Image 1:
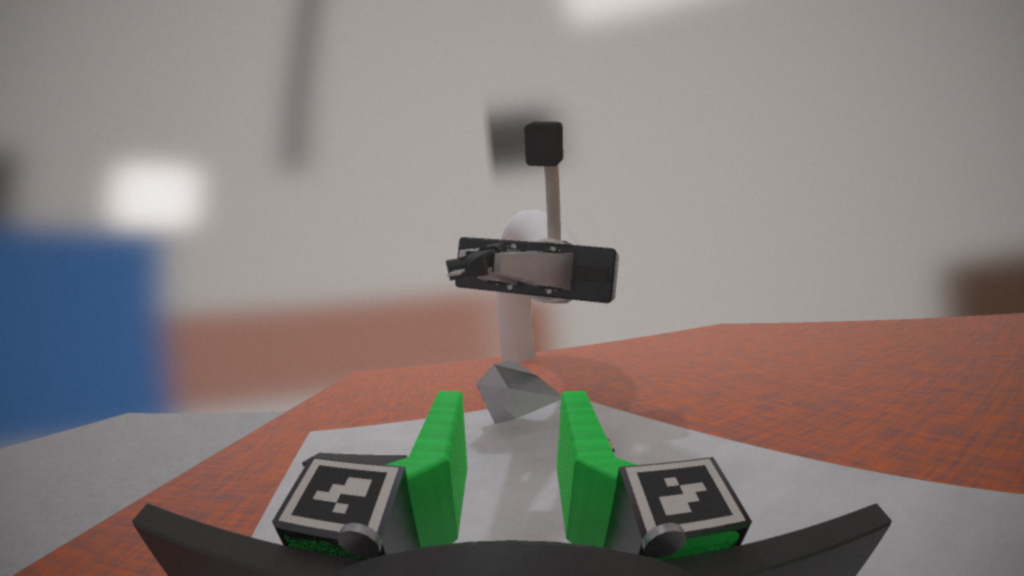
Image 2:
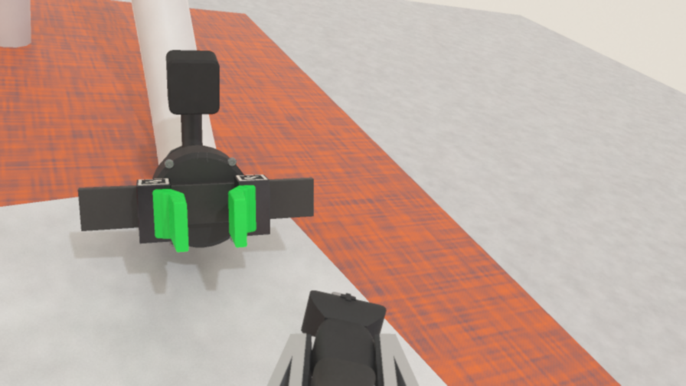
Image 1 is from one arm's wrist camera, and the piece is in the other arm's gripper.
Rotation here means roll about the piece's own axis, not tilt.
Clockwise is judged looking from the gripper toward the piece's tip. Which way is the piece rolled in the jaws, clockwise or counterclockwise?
clockwise
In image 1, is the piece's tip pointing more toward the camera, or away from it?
toward
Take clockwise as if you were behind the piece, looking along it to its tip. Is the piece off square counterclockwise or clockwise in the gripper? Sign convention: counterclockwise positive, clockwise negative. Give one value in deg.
-13
